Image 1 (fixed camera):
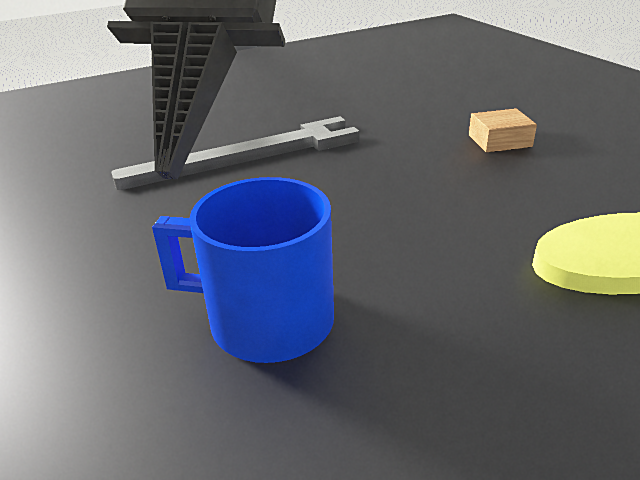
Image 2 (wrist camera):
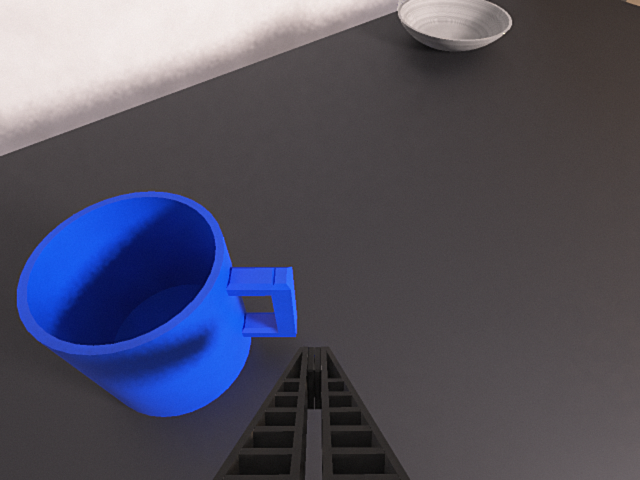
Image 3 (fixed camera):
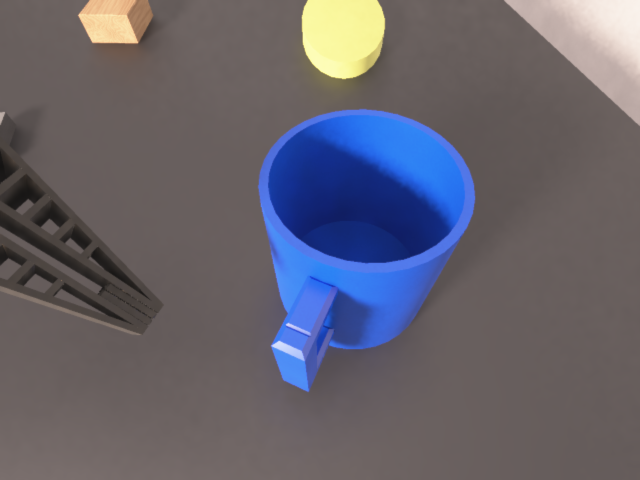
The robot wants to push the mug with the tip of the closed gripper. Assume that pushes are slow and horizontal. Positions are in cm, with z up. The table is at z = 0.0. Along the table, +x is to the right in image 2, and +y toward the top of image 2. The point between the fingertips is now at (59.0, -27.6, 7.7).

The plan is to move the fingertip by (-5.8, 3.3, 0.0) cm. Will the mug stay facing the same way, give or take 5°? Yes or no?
Yes

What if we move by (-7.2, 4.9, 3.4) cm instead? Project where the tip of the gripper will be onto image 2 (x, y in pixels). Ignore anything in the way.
(119, 198)

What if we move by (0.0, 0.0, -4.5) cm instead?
(315, 401)

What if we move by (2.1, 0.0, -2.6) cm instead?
(365, 387)

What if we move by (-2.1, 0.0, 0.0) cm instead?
(255, 364)
